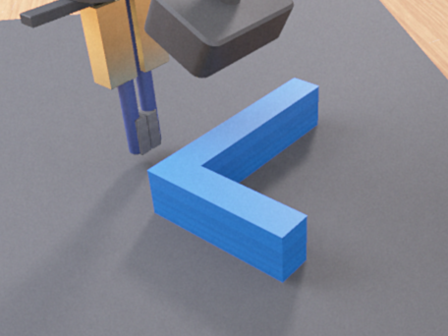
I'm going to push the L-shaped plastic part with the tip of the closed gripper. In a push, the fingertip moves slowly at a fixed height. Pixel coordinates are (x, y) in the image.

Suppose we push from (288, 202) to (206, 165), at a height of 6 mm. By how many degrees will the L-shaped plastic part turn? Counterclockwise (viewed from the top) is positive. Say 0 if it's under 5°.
0
